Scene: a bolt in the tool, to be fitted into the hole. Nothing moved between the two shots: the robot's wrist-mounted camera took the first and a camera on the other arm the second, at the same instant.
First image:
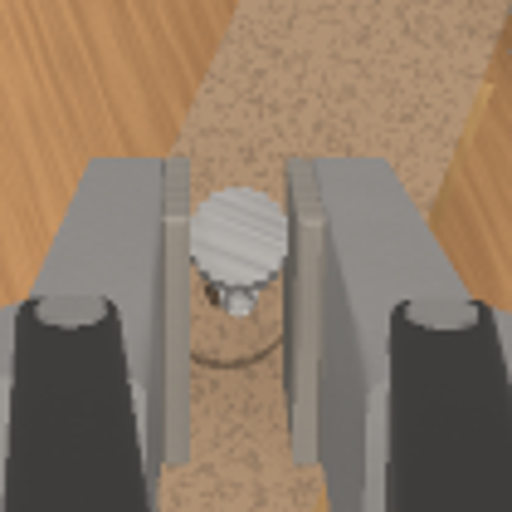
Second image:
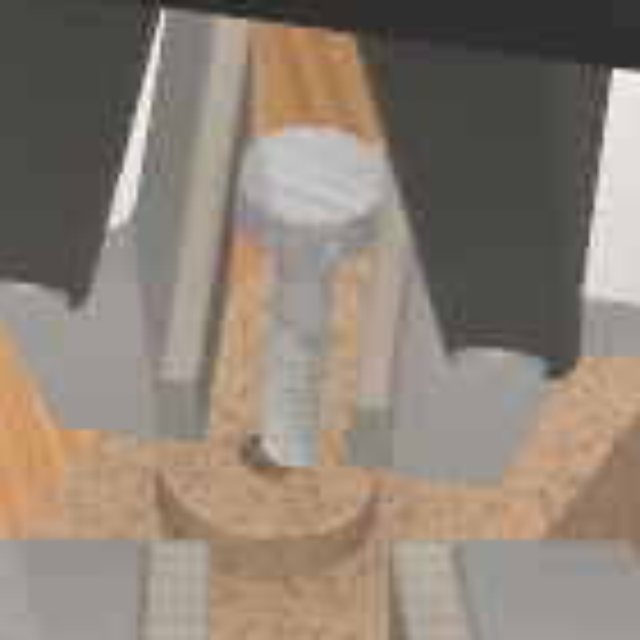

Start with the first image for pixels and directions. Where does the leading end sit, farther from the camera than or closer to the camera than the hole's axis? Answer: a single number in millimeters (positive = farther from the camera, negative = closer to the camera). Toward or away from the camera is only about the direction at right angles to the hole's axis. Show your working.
The first image: leading end at (239, 299), hole at (226, 290)
The second image: leading end at (291, 448), hole at (271, 454)
Let g be the gap along the axis, d the offset away from the first image's camera, and s the offset to the right in the first image
s ≈ 1.5 mm
In the first image it looks -0.8 mm out along the axis: 0.27 g + 0.96 d - 0.02 s = -0.8
In the second image it looks 0.5 mm out along the axis: 0.72 g + 0.68 d - 0.09 s = 0.5
Solving: g = 2.2 mm, d = -1.4 mm
So: -1.4
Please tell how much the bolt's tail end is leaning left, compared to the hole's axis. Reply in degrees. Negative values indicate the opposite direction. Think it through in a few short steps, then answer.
Leading end at (239, 299)
20 mm back along its center line: (239, 247)
If it were straight, that would be at (244, 243)
The difference has a component of 5.3 px left
At about 10.54 px/mm, that's 5.3 / 10.54 = 0.5 mm
Its tail end leans asin(0.5 / 20) = 1° that way, so its leading end points right
So: +1
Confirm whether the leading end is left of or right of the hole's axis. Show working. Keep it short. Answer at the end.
Leading end at (239, 299), hole at (226, 290)
Gap along the axis ≈ 2.2 mm
Pushed straight in, it lands at (238, 304)
Its miss has a component of 13.8 px right
Scale that way ≈ 9.23 px/mm
Offset = 13.8 / 9.23 = 1.5 mm
So: right
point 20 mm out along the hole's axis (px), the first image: (229, 235)
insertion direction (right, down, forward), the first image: [0.02, 0.38, 0.93]
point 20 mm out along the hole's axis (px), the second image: (295, 228)
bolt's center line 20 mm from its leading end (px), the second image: (308, 222)
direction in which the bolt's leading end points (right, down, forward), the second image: [-0.03, 0.72, 0.70]
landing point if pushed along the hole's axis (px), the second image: (288, 472)
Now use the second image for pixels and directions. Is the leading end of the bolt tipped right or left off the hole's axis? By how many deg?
right, 2°
